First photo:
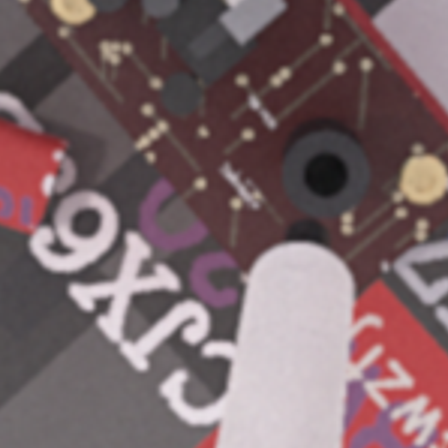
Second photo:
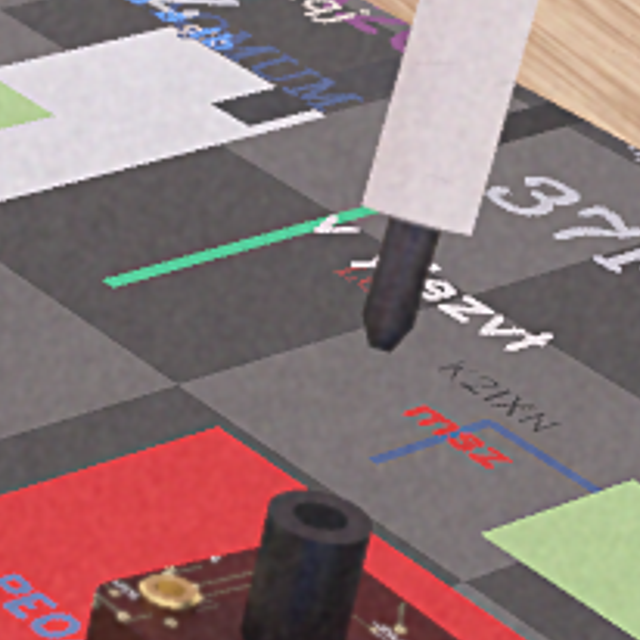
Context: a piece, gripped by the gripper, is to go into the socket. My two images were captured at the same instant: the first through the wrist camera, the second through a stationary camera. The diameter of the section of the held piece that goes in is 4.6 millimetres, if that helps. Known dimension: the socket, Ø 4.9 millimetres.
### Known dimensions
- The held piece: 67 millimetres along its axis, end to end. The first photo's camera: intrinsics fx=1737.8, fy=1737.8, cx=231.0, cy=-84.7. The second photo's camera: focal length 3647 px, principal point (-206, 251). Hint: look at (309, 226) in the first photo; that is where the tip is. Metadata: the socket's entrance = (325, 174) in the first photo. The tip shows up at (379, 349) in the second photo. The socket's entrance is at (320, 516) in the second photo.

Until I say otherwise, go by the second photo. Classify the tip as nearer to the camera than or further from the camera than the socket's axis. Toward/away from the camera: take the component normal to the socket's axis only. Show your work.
Tip at (379, 349), socket at (320, 516)
Gap along the axis ≈ 15.8 mm
Pushed straight in, it lands at (342, 506)
Its miss has a component of 14.9 px further from the camera
Scale that way ≈ 5.21 px/mm
Offset = 14.9 / 5.21 = 2.9 mm
So: Further
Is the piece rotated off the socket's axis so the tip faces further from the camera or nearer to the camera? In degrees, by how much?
Nearer, 19 deg
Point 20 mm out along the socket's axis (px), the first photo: (331, 207)
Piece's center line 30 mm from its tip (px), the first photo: (284, 407)
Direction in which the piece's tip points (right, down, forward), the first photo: [0.11, -0.33, 0.94]
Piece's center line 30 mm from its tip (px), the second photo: (474, 14)
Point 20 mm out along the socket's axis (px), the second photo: (367, 314)
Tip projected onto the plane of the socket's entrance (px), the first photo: (306, 199)
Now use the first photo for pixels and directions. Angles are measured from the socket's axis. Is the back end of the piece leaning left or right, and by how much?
Left, 5°
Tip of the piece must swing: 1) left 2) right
1
